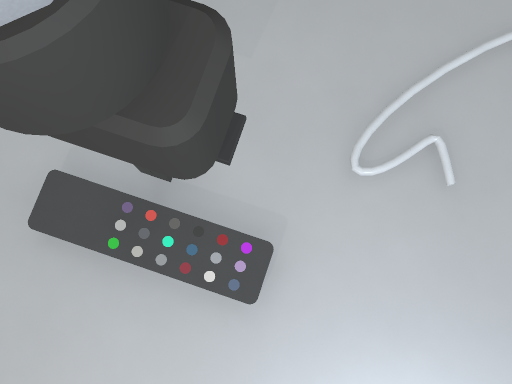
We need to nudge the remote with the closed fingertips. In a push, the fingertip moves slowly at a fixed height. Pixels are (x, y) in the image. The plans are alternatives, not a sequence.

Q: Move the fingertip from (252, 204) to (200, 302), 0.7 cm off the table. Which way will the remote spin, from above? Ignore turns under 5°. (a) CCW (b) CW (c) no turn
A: b

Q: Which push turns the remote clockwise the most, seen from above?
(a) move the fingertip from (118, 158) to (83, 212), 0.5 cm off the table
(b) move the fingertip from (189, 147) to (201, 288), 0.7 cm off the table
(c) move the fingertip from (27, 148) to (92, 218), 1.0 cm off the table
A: (b)

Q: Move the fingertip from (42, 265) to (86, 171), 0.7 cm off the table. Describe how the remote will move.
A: It slides, and turns clockwise by about 35° (seen from above).

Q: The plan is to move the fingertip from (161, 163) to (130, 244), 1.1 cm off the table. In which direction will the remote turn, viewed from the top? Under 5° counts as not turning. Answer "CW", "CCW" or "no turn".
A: CCW

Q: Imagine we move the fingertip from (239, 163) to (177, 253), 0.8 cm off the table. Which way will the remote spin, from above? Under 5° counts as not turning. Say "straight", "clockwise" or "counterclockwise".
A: clockwise

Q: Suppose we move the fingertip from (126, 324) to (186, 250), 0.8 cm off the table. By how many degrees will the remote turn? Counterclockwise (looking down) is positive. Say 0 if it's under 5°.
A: 20

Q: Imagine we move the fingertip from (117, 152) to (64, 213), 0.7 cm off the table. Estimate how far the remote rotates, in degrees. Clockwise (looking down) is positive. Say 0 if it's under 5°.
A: -22

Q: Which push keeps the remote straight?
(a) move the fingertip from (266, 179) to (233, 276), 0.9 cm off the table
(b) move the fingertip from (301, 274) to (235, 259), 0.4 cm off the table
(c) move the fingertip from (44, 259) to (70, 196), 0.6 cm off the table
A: (b)
